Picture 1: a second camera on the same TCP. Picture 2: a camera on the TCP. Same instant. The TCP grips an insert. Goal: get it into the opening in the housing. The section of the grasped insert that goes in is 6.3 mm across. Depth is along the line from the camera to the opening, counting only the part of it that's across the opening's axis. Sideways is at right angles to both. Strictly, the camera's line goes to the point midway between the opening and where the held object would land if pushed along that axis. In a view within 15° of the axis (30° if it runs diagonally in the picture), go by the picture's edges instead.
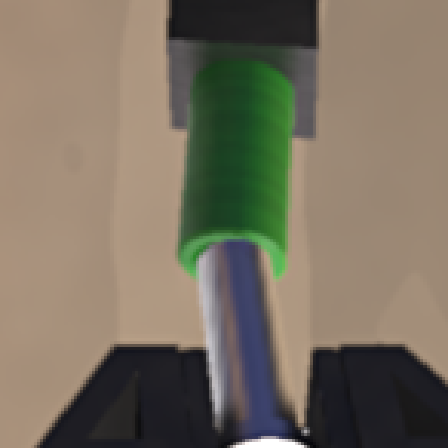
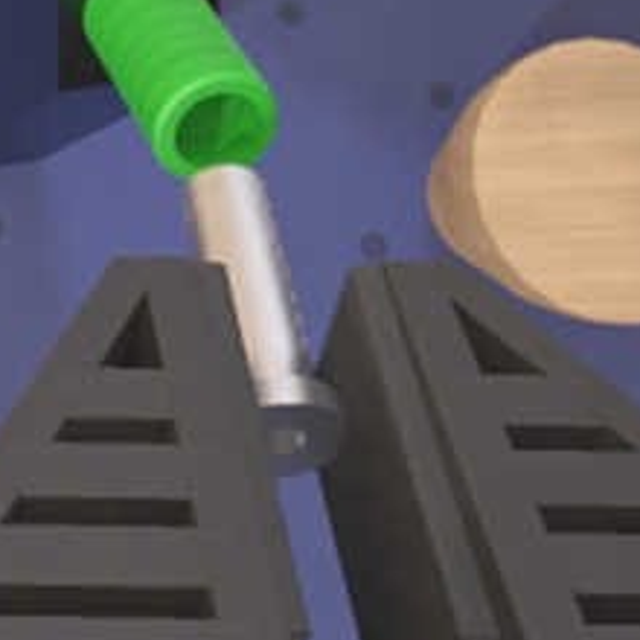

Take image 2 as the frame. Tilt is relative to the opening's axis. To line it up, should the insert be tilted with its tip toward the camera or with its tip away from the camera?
Tilt it 6.5° with its tip away from the camera.

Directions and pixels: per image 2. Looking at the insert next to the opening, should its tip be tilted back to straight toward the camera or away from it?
Its tip should be tilted back away from the camera.

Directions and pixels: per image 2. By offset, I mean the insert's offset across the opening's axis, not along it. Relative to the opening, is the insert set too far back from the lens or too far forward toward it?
Too far back from the lens, 3.2 mm.

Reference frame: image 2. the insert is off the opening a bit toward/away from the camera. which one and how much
away, 3.2 mm

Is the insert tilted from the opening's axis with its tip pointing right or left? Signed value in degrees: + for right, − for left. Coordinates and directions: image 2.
14.3

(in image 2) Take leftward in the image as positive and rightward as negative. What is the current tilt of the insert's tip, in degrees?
-14.3°
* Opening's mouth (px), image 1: [231, 263]
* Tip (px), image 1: [234, 266]
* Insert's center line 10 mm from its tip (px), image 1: [248, 362]
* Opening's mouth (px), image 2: [218, 131]
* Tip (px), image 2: [222, 194]
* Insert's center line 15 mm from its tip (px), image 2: [263, 366]
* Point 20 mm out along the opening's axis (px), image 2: [331, 305]
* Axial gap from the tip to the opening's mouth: 2.6 mm
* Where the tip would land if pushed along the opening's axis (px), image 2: [210, 174]
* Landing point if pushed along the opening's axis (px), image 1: [235, 239]
